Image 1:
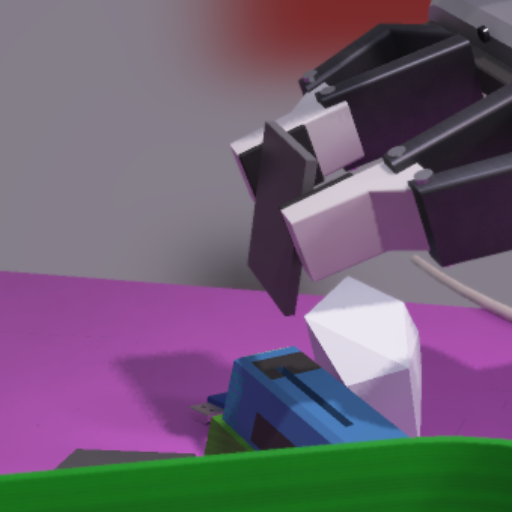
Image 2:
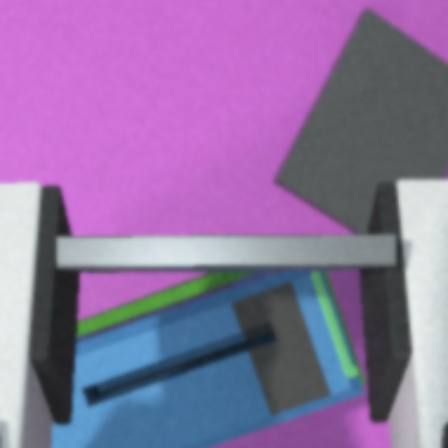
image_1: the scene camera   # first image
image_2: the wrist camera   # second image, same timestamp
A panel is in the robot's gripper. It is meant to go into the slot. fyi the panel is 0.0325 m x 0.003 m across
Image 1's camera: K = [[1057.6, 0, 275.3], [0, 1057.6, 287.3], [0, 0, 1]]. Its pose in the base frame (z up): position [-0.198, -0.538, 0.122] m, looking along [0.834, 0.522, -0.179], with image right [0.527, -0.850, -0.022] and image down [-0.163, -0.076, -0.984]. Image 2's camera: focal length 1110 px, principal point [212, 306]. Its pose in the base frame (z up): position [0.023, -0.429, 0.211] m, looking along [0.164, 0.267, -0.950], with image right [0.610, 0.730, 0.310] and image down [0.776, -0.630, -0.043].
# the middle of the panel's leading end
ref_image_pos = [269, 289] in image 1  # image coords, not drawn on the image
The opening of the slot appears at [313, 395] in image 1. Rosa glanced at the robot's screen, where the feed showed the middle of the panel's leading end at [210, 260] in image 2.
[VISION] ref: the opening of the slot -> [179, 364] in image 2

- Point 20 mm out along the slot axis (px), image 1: [327, 335]
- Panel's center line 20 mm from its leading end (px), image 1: [279, 221]
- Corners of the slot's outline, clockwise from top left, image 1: [274, 368], [283, 366], [354, 424], [345, 427]
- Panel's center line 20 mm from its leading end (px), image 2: [217, 257]
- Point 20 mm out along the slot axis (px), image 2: [174, 381]
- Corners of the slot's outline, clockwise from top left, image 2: [81, 388], [270, 321], [277, 340], [88, 407]
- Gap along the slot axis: 31.1 mm
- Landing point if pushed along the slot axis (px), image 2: [212, 254]
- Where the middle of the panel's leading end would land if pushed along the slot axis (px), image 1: [249, 385]
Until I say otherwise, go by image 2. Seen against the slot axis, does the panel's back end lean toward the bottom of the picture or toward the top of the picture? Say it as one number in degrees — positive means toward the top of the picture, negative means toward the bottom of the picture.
3
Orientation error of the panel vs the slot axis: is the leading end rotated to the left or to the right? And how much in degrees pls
3 degrees left
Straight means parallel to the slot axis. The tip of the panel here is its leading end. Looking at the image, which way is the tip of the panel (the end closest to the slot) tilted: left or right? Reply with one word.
left
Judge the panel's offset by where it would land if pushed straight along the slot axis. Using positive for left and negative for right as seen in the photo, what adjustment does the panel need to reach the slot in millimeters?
+5.4 mm
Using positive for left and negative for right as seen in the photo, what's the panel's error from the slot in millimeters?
-5.4 mm
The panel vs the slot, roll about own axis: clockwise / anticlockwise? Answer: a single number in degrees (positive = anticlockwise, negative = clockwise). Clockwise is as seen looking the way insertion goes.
-19
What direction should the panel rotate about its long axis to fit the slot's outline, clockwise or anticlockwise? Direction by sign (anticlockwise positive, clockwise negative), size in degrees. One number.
19
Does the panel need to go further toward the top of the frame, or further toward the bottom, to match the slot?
Further toward the bottom
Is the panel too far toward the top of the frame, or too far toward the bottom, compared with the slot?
Too far toward the top
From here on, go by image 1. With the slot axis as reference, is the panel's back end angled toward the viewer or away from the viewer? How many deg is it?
1 degree away
